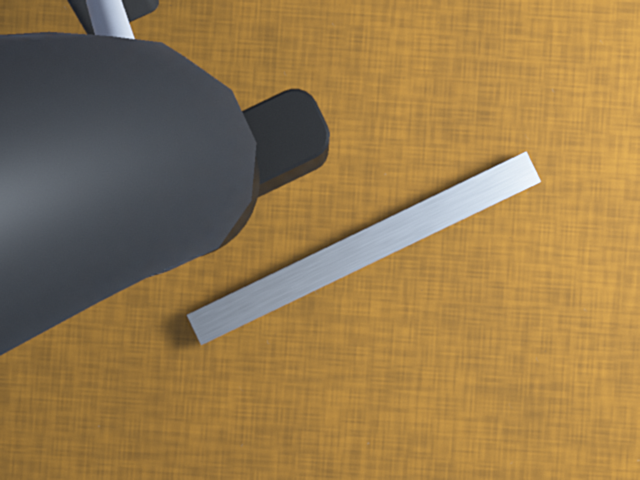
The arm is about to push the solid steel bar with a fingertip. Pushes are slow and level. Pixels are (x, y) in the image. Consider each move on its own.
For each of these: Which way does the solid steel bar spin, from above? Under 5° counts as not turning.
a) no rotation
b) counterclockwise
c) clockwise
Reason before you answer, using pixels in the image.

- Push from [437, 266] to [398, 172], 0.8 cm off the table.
Center of mass: [363, 248]
Looking along the push, its line passes 3.5 cm right of the center of mass.
Pushing on the right turns it counterclockwise.
Answer: b

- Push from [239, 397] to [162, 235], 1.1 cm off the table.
Center of mass: [363, 248]
Looking along the push, its line passes 9.9 cm left of the center of mass.
Pushing on the left turns it clockwise.
Answer: c
